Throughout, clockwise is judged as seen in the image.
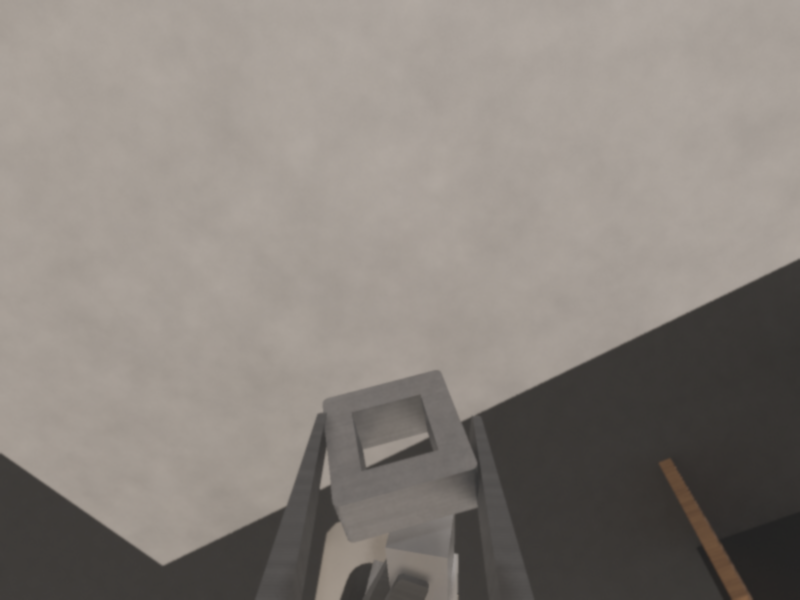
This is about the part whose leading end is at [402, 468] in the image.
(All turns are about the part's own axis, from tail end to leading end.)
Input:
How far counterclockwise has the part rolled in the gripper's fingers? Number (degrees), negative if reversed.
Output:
+12
